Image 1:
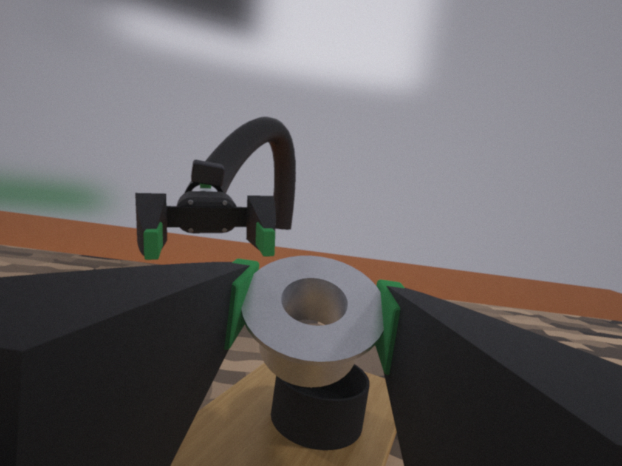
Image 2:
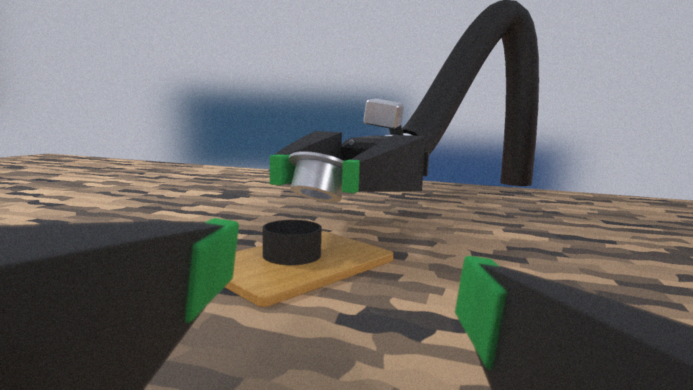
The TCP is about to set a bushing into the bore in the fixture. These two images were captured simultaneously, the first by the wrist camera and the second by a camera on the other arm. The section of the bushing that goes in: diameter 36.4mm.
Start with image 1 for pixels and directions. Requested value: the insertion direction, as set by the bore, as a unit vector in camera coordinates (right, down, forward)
[-0.14, 0.98, 0.11]
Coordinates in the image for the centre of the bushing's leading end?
(308, 342)
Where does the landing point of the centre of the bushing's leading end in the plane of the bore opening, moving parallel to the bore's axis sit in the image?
(300, 393)
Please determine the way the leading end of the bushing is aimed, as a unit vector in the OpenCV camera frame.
[-0.10, 0.83, 0.54]
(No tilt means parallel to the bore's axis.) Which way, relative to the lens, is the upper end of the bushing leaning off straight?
Toward the lens
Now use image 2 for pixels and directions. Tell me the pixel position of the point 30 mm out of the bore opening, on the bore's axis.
(292, 183)
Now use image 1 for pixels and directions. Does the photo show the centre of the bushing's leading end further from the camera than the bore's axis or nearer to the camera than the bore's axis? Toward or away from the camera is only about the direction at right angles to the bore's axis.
Nearer
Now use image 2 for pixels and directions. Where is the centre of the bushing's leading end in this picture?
(315, 194)
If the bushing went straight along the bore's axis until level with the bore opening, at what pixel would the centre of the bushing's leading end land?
(315, 222)
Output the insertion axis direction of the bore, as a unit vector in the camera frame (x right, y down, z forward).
[-0.03, 0.98, 0.18]
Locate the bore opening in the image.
(292, 226)
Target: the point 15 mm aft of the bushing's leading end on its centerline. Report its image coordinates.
(320, 174)
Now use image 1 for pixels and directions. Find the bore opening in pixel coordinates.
(323, 373)
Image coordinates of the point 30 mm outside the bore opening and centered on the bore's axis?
(333, 305)
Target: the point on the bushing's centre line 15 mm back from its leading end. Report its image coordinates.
(312, 314)
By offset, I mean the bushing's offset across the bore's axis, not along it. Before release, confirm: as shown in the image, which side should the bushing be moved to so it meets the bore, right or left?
Right
